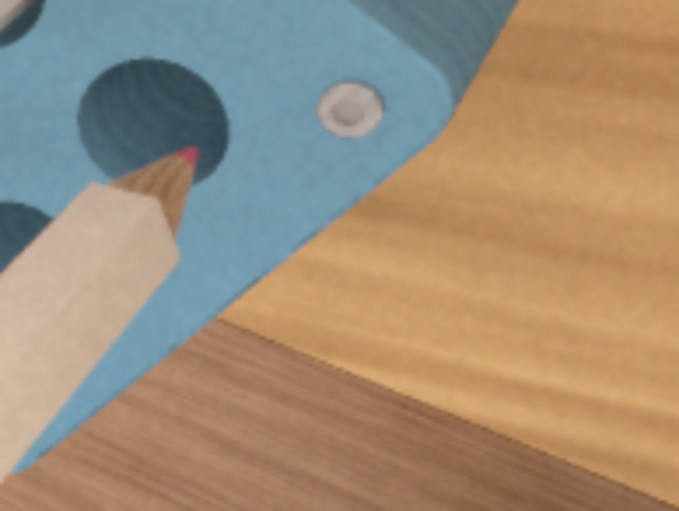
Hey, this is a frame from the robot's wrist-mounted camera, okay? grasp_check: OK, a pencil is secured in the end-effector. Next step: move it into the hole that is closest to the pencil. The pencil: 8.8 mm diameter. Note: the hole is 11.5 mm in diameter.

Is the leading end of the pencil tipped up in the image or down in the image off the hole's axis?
down
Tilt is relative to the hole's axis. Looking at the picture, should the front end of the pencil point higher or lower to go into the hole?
higher
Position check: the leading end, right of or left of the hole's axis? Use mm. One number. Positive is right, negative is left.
4
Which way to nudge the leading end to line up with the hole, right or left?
left
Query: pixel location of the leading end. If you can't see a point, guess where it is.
(192, 152)
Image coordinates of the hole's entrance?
(151, 127)
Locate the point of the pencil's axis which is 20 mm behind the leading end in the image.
(99, 256)
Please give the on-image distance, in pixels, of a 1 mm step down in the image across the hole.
11.6
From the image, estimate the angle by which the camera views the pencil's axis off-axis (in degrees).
26
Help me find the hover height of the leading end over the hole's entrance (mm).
2
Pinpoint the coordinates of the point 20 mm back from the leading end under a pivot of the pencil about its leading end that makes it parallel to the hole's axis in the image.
(96, 268)
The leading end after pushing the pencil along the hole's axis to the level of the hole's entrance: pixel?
(201, 141)
